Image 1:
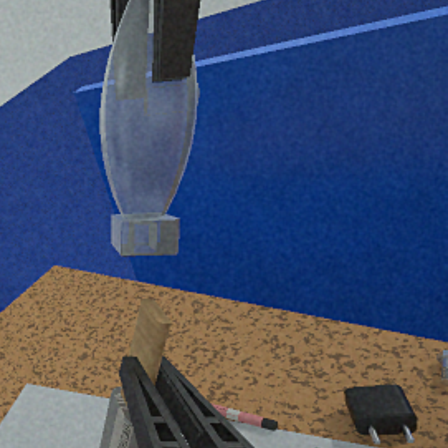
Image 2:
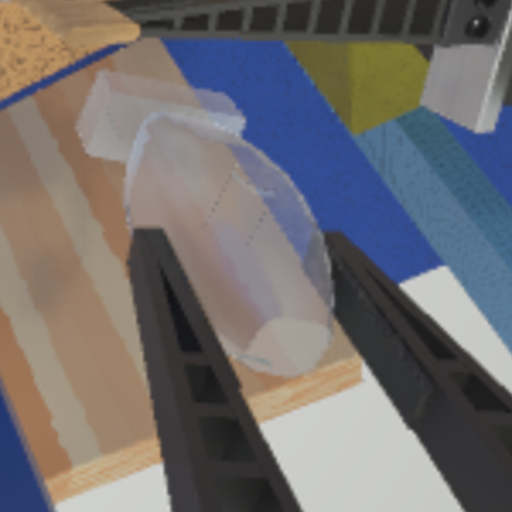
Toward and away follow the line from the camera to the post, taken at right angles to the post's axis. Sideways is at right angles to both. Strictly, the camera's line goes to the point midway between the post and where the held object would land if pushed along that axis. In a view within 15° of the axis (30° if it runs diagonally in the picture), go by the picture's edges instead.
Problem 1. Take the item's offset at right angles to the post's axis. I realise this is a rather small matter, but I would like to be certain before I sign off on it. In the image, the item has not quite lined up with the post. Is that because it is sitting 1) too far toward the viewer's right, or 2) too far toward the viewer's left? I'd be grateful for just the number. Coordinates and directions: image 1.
2
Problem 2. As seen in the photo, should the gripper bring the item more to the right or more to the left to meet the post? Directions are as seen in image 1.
It should bring it more to the right.
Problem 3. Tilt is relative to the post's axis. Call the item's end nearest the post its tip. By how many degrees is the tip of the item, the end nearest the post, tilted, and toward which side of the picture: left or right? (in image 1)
10° to the right
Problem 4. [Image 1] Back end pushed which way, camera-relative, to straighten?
Toward the camera.
